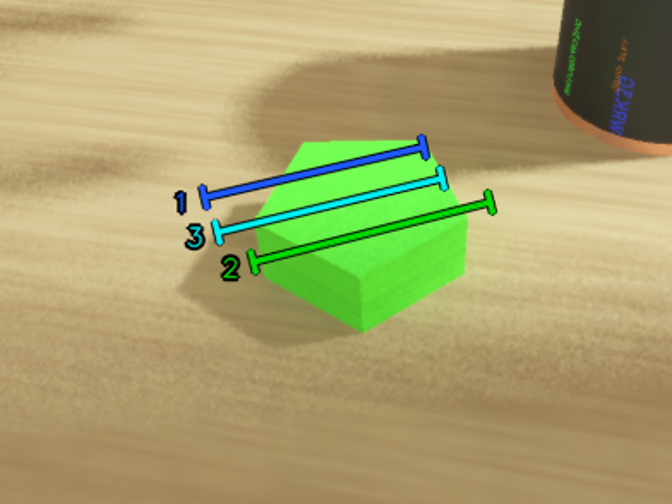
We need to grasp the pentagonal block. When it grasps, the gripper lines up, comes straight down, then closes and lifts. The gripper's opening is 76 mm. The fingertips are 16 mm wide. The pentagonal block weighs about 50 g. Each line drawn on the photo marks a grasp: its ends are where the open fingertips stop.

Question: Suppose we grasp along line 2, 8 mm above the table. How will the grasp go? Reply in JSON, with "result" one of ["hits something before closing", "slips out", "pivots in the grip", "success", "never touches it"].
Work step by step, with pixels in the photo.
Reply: Open fingertips: (253, 262) and (490, 202)
Way in: clear.
The fingers overlap it by 16 mm from their tips.
Width at the pads: 56 mm
Once gripped, the pads press on it head-on.
Weight: about 50 g
Center of mass: (363, 225), 3 mm horizontally from the middle of where it's gripped
The pads can hold that.
Answer: {"result": "success"}
